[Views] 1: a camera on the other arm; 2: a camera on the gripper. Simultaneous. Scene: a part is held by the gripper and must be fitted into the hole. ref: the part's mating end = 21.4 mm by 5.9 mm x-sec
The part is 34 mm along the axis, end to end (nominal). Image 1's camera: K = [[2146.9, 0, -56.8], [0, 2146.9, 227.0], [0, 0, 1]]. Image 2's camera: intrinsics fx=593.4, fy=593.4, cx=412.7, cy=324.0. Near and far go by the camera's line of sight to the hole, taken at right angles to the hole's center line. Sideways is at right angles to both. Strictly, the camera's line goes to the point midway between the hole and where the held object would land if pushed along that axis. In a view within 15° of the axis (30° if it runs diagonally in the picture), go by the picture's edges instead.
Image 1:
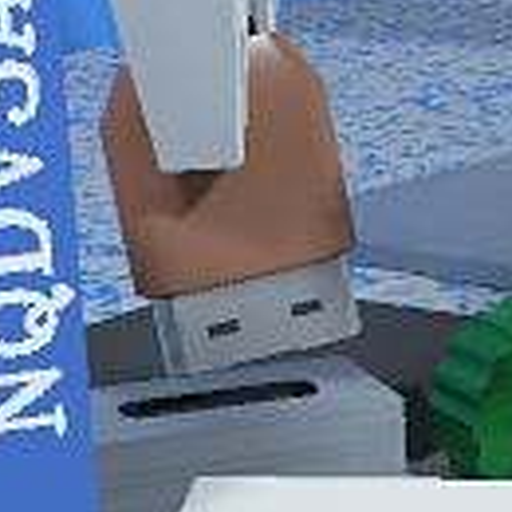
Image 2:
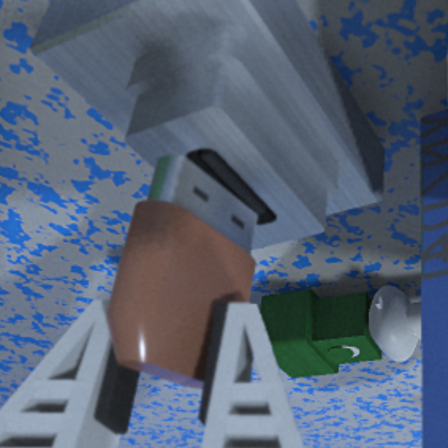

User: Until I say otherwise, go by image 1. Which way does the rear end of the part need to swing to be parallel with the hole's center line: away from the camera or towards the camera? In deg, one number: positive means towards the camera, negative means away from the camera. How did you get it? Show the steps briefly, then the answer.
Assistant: If it were straight, the part would be seen about 74° from end-on
It's seen about 80° from end-on
Its rear end leans 80 - 74 = 6° away from the camera, so its tip points towards the camera
So: 6

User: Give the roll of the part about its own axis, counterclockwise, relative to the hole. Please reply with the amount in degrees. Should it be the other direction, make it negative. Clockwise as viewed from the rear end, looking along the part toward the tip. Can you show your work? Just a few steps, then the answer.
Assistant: Across its tip, its midline runs from x=170, y=377 to x=357, y=329
Matched to the hole, that would run from x=170, y=376 to x=358, y=329
So it's rolled about 1° counterclockwise
So: 1

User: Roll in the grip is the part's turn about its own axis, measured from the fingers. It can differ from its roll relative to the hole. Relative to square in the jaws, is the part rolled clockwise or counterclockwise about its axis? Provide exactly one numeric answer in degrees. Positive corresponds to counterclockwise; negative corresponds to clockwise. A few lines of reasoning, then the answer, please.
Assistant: Across its tip, its midline runs from x=170, y=377 to x=357, y=329
Square in the fingers, that would run from x=168, y=369 to x=363, y=336
So it's rolled about 26° counterclockwise
So: 26

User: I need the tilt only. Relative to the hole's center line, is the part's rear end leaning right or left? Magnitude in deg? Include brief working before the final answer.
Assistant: Tip at x=264, y=353
10 mm back along its center line: x=245, y=263
If it were straight, that would be at x=259, y=263
The difference has a component of 13.6 px left
At about 9.44 px/mm, that's 13.6 / 9.44 = 1.4 mm
Its rear end leans asin(1.4 / 10) = 8° that way, so its tip points right
So: left, 8 degrees

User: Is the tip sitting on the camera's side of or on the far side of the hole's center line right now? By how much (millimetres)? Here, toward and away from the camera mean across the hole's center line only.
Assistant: far side, 1.6 mm

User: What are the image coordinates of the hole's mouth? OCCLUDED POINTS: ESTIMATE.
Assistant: x=218, y=398

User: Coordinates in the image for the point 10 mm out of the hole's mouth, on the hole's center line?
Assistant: x=212, y=309

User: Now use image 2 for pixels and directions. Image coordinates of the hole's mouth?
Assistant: x=234, y=189

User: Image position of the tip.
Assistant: x=211, y=189

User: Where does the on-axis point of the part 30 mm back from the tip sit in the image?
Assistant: x=174, y=353

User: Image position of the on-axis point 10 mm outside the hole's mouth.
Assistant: x=226, y=233

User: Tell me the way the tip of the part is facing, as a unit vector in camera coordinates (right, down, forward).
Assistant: [0.08, -0.94, 0.32]

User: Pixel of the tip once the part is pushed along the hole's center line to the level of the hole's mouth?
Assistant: x=215, y=170

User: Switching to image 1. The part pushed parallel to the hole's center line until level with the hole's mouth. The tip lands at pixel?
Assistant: x=267, y=392
